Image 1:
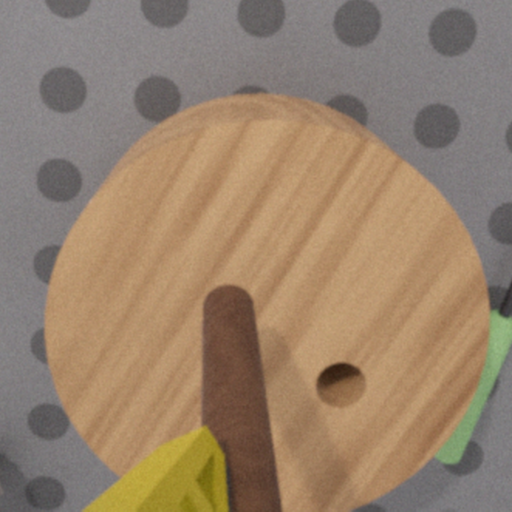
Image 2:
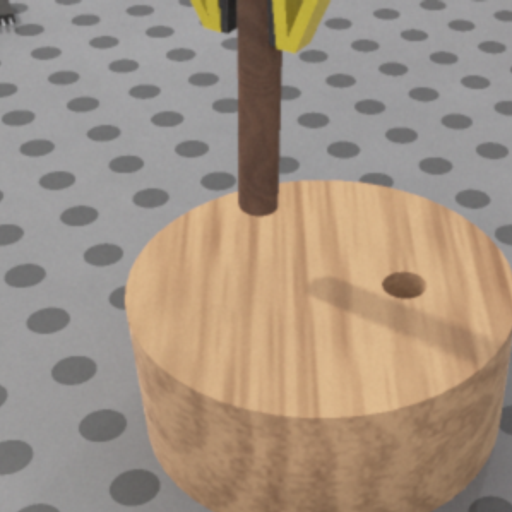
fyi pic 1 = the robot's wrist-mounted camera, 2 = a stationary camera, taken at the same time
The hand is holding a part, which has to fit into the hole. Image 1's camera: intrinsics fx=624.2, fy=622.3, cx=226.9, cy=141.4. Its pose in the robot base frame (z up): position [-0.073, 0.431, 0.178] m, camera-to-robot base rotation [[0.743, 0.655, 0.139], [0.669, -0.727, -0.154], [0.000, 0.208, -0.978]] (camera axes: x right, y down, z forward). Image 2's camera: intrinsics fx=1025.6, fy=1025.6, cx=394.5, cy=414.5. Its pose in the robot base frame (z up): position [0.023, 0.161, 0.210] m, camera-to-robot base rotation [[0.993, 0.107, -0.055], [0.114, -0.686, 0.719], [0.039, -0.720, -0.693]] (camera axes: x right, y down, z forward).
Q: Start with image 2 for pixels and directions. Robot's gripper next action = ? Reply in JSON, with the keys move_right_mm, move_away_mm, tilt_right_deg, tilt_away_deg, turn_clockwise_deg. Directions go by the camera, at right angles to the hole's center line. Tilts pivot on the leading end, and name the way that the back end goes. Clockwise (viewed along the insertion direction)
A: {"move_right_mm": 38.7, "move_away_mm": -10.2, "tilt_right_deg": -4, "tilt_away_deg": 2, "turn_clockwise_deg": 0}
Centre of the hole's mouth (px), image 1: (340, 385)
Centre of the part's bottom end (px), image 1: (228, 307)
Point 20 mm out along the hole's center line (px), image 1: (358, 441)
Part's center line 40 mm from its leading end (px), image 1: (237, 459)
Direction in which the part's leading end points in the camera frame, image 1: [-0.03, -0.27, 0.96]
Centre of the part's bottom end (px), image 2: (258, 204)
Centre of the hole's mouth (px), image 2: (404, 285)
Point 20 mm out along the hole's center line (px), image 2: (408, 222)
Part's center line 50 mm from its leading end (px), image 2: (260, 20)
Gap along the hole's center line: 18.3 mm
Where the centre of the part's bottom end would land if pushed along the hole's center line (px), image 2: (261, 262)
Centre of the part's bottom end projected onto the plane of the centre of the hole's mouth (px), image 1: (228, 270)

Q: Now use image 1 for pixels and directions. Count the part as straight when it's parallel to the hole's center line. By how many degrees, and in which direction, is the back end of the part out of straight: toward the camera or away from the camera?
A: 4.1°, away from the camera
